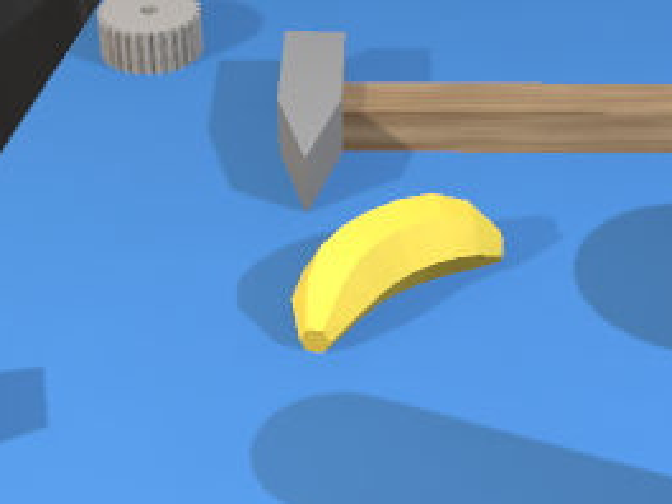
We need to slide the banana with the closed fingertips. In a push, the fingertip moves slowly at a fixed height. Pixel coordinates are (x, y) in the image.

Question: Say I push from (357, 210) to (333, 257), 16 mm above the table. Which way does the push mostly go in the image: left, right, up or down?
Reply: down

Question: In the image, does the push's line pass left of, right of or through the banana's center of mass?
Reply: Left of it

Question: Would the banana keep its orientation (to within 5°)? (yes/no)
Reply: no
